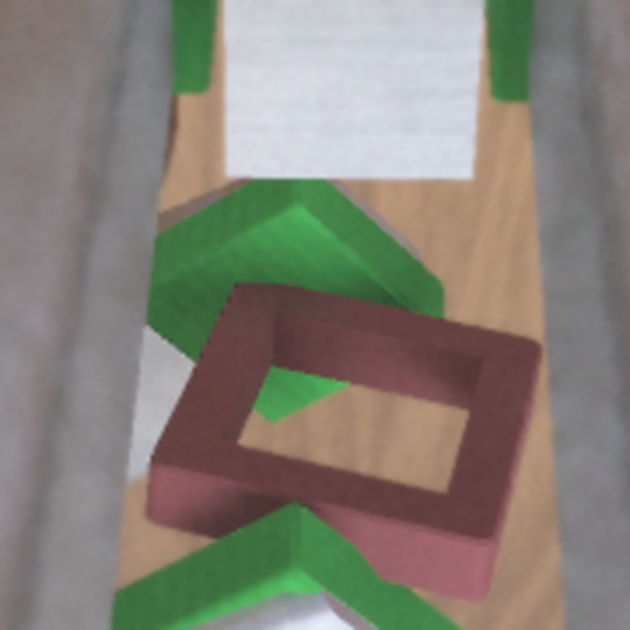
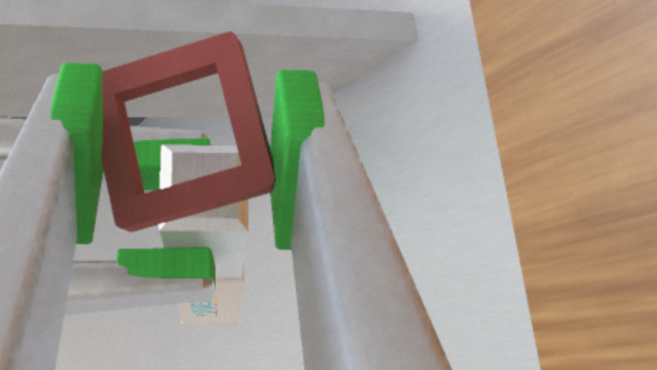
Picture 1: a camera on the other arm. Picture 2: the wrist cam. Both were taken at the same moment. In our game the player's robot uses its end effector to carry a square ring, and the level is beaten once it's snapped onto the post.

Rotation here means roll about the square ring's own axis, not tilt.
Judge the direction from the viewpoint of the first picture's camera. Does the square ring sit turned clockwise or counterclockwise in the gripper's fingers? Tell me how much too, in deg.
15° clockwise

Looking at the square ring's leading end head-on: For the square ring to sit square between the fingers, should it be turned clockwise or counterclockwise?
counterclockwise

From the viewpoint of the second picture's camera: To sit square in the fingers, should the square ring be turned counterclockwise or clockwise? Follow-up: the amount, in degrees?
15° clockwise

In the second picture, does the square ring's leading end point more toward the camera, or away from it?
away

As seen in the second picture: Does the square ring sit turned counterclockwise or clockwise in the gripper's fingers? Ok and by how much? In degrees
15° counterclockwise
